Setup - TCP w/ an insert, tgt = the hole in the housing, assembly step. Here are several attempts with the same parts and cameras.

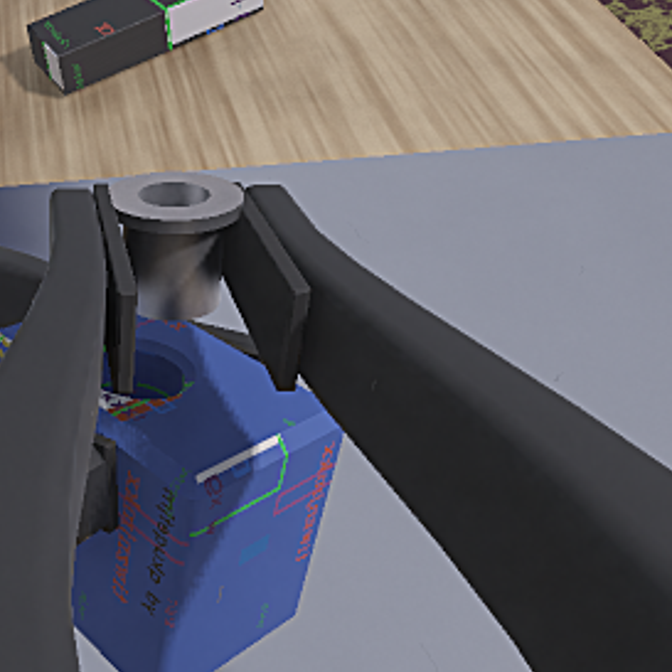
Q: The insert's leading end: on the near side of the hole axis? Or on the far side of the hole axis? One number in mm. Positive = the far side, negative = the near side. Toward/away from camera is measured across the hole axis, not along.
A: 3.0
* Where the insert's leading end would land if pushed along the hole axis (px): (161, 360)

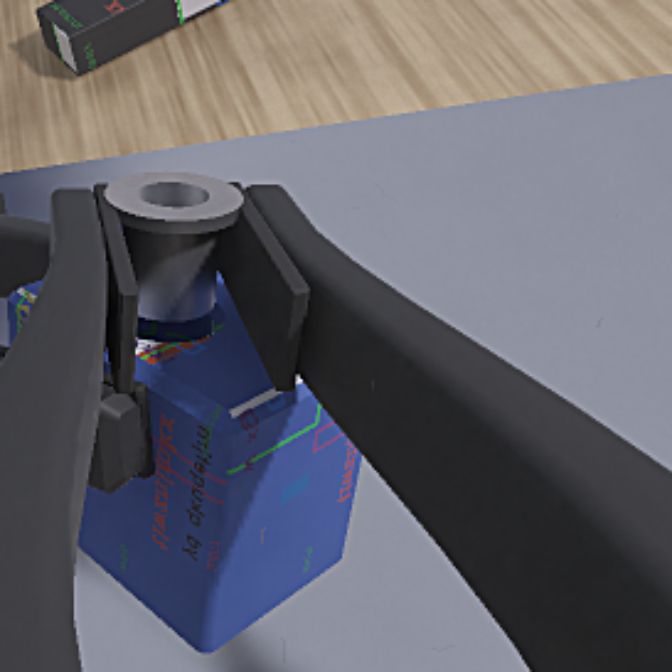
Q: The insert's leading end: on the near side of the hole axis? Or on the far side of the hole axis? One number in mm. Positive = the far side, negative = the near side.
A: 0.0
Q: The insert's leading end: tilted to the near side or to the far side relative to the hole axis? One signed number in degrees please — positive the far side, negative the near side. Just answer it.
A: 0
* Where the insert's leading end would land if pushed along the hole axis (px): (164, 312)

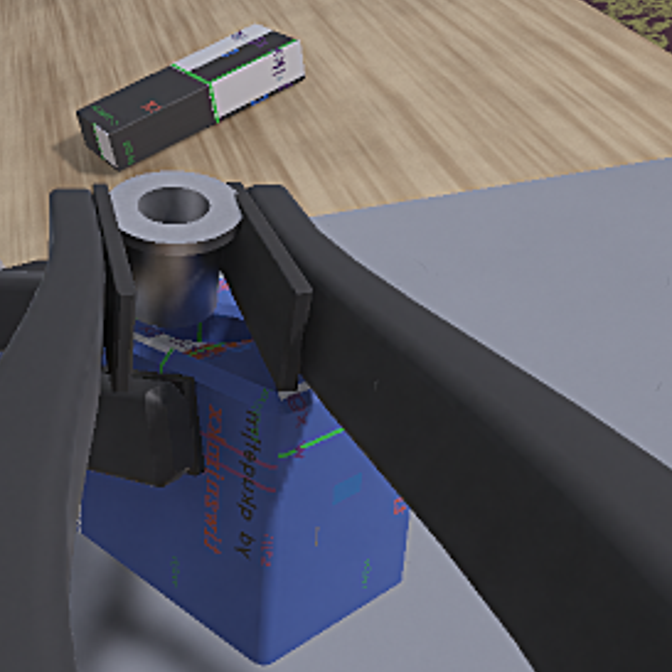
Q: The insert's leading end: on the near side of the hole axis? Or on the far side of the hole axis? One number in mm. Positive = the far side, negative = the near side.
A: -2.5
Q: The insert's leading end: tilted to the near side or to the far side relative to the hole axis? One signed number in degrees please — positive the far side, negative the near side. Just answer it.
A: 18
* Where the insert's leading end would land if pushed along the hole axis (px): (168, 325)

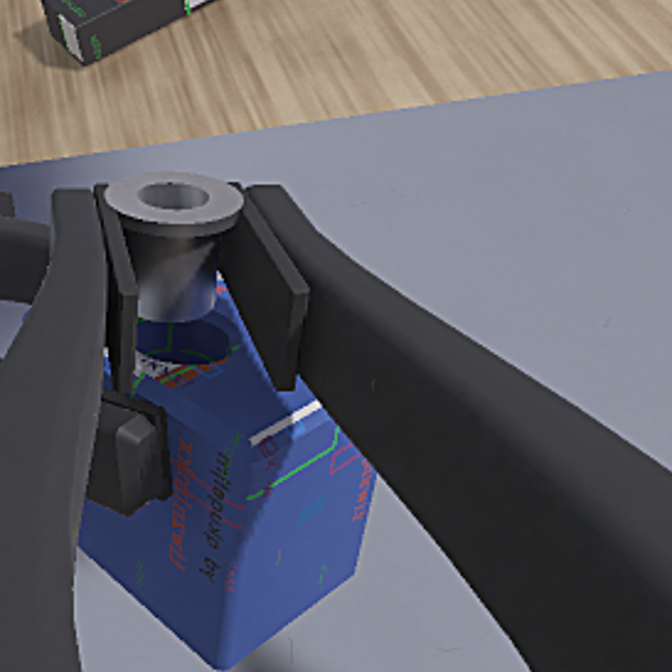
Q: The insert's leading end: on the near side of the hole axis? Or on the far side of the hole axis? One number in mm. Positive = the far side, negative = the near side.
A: 0.9
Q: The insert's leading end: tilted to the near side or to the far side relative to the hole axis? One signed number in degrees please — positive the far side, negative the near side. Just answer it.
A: 0
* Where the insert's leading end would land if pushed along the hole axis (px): (163, 328)

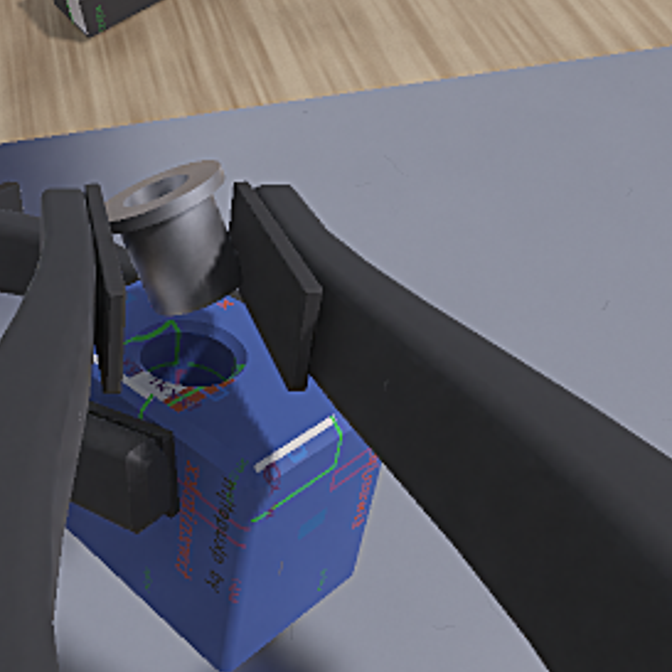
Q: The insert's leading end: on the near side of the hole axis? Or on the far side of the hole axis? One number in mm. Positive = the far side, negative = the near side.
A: -1.8
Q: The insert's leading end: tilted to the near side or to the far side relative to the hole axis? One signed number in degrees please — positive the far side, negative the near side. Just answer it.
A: -9
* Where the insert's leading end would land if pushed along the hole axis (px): (191, 358)

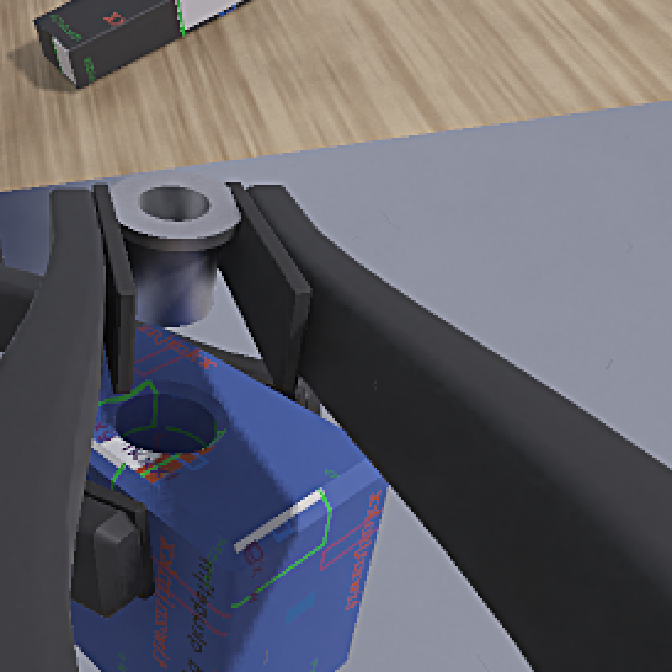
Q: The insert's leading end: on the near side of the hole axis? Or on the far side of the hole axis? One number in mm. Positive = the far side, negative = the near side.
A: 13.3
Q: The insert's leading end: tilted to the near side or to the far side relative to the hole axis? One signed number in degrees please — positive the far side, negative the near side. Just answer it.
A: 7
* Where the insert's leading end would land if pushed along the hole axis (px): (159, 364)

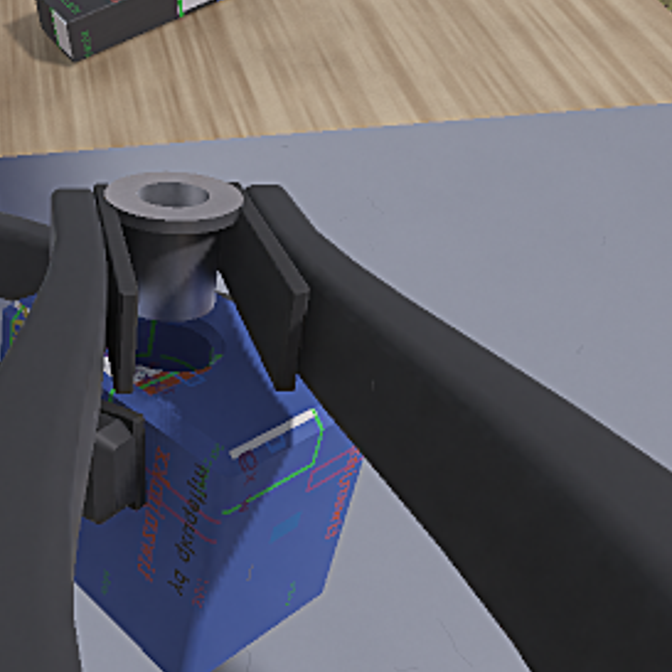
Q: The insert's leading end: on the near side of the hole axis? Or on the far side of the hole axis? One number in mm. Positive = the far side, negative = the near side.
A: 4.6
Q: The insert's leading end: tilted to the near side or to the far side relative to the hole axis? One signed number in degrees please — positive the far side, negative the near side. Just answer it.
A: -1
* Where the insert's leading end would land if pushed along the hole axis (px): (162, 322)

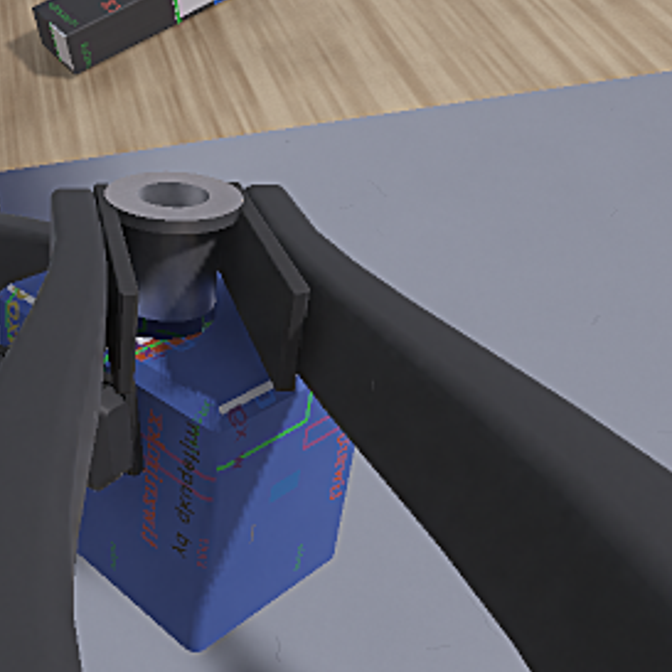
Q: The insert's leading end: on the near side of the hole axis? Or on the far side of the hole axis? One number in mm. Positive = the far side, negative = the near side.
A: 0.8
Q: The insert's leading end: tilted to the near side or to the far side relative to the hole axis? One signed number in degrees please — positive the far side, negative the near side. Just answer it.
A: 0
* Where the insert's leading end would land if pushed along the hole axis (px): (165, 307)
